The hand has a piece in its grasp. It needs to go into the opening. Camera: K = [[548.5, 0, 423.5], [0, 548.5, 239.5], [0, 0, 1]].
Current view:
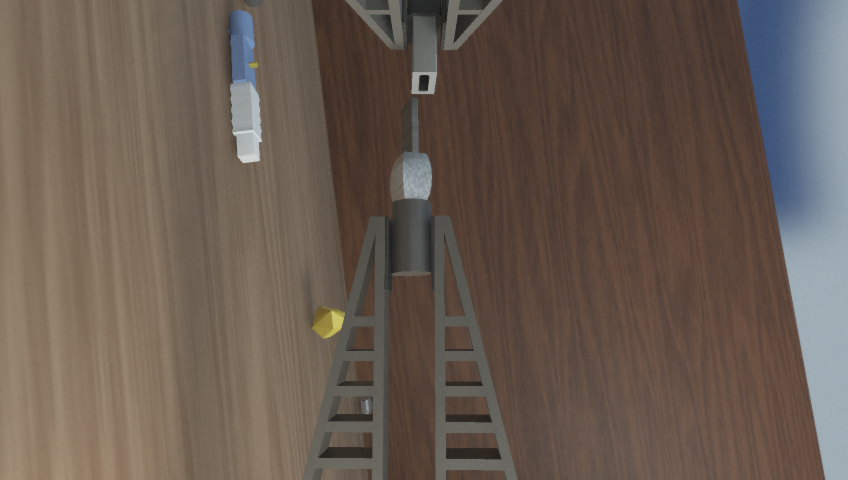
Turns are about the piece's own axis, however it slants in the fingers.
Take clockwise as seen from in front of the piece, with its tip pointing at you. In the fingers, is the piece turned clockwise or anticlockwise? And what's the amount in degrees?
22° anticlockwise
